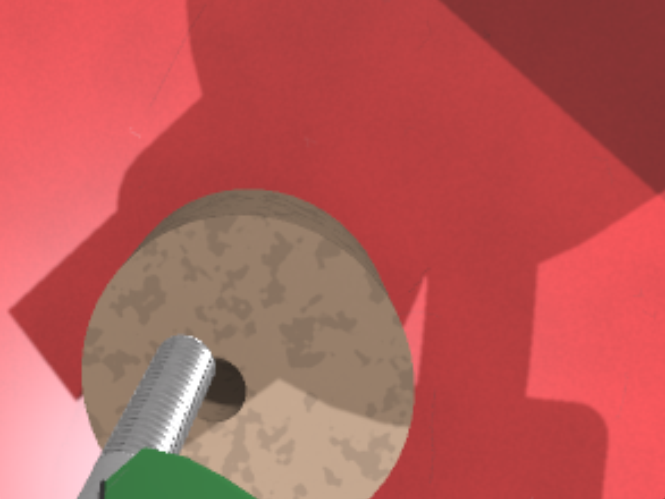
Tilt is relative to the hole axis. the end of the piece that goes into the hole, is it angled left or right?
right
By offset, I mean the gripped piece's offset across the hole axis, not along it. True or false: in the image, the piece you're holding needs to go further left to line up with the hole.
False
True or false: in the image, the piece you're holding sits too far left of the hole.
True
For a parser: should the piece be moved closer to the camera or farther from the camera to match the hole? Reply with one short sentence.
It should be moved farther from the camera.
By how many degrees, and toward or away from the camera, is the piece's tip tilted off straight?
17.3 degrees, toward the camera.
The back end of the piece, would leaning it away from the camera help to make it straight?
No
